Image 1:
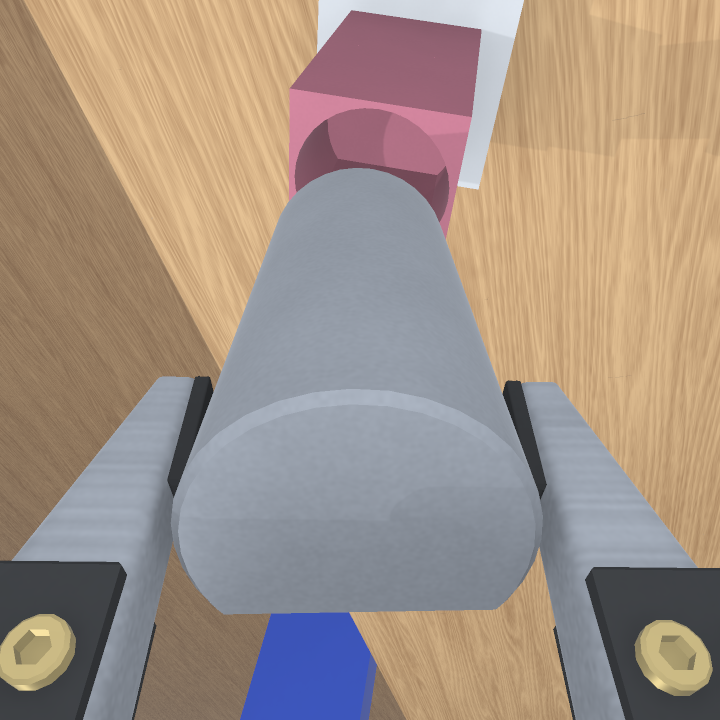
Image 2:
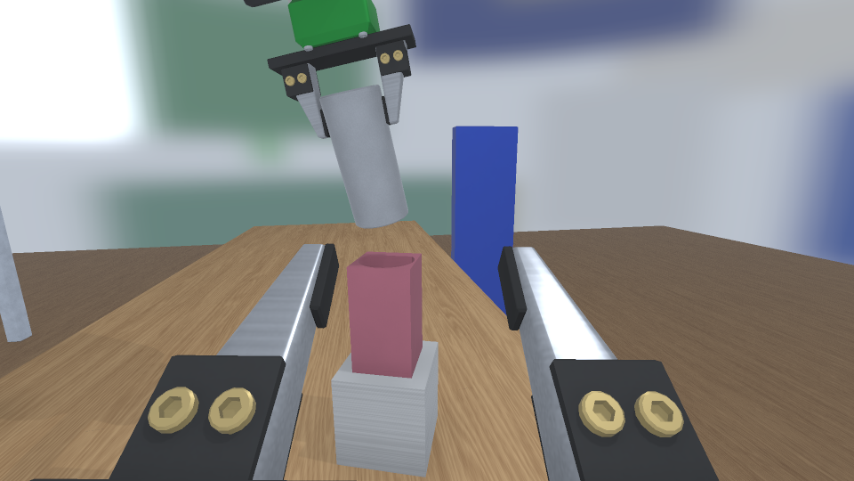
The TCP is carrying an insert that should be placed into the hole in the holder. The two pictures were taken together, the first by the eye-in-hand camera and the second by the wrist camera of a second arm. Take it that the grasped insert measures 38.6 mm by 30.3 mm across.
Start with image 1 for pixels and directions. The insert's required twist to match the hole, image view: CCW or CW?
CW
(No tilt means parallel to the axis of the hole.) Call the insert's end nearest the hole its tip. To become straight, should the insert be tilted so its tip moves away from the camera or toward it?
It should be tilted so its tip moves toward the camera.
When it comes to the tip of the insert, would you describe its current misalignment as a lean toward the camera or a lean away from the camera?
Away
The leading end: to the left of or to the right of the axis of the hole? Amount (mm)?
right, 2.5 mm
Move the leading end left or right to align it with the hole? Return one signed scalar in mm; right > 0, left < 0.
-2.5
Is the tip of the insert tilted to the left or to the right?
The tip is tilted to the left.
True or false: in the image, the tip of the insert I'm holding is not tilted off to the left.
False
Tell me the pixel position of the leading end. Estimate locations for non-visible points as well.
x=358, y=254
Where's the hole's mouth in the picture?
x=370, y=188
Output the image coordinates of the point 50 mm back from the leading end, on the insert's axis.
x=357, y=370
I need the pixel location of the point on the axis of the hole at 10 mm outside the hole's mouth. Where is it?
x=364, y=206
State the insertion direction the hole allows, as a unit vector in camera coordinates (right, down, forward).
[0.17, -0.67, 0.72]
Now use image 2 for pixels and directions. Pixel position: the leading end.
x=382, y=218
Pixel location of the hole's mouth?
x=386, y=259
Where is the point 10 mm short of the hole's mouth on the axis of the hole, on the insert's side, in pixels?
x=386, y=246
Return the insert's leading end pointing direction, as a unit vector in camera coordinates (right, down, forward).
[0.20, 0.90, 0.38]
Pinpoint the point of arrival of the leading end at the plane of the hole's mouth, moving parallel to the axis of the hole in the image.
x=383, y=259
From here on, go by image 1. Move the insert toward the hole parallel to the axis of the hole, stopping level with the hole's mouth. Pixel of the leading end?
x=379, y=192
